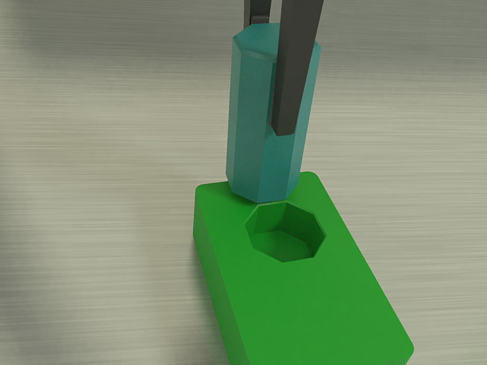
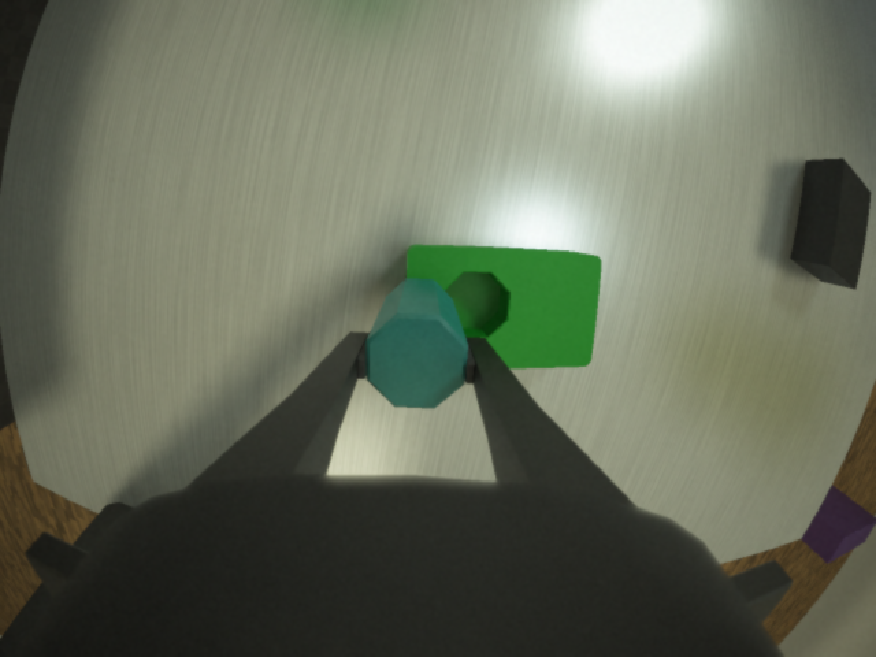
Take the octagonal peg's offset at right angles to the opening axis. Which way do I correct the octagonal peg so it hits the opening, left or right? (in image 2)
right
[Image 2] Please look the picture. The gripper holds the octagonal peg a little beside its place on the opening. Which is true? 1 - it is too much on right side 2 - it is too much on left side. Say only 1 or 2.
2
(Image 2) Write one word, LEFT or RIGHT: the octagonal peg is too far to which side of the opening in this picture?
LEFT
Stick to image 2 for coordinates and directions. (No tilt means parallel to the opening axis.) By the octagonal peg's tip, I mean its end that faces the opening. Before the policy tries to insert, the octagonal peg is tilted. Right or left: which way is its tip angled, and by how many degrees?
Right, 3 degrees
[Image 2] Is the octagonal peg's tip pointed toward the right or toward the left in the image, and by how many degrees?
Toward the right, 3°
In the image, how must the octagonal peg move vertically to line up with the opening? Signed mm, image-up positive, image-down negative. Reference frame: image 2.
+1 mm
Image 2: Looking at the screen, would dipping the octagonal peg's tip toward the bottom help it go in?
Yes
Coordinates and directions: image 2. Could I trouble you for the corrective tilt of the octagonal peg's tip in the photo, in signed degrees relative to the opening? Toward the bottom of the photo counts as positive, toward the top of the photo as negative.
+2°
